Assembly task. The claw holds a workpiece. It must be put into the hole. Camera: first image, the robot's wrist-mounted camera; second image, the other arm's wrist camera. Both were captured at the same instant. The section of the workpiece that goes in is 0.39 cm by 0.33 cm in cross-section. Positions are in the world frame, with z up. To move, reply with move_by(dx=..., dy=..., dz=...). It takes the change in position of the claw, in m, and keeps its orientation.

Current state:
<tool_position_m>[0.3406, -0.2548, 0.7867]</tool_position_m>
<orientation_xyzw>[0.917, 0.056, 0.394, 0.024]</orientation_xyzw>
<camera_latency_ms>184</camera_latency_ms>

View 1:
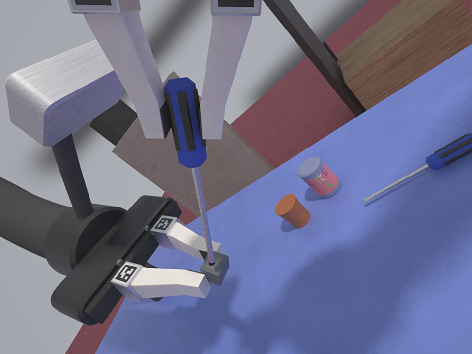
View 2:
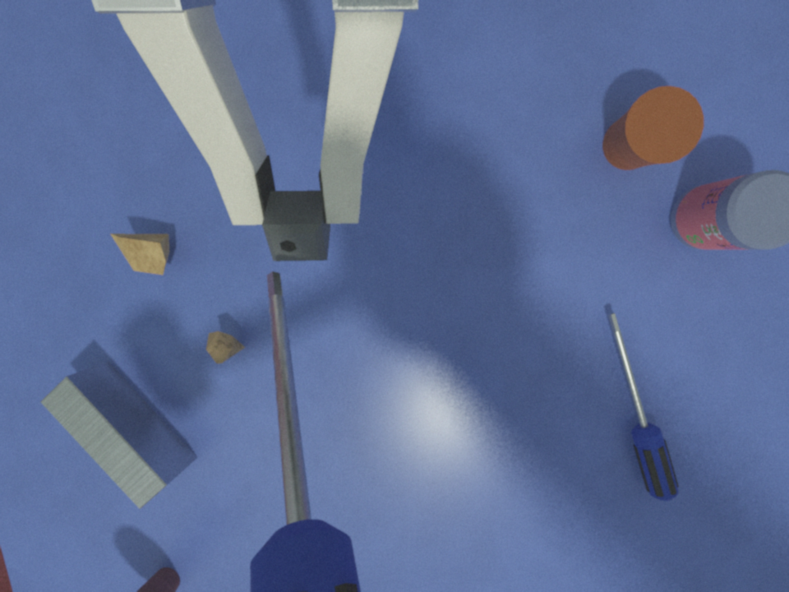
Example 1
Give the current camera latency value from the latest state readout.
184 ms
